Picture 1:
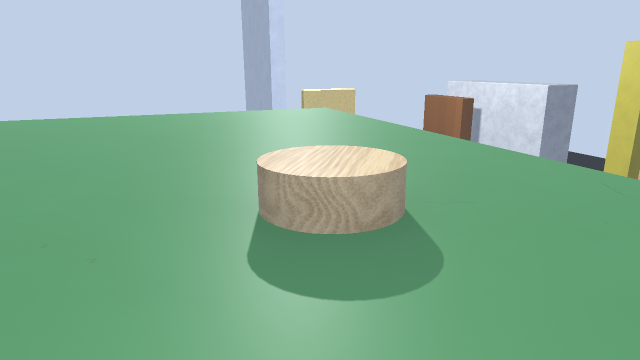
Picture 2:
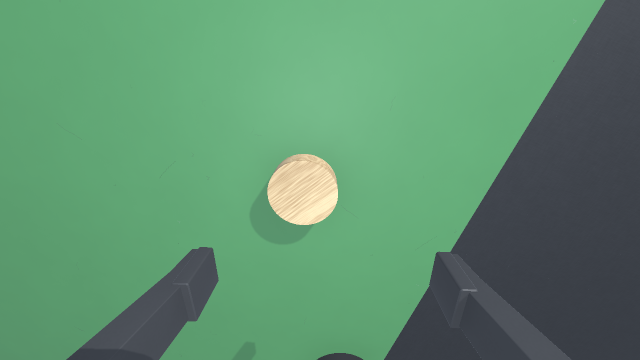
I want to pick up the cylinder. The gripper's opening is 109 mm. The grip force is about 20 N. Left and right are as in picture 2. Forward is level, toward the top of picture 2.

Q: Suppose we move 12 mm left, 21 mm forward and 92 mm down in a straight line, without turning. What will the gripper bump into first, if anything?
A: Nothing
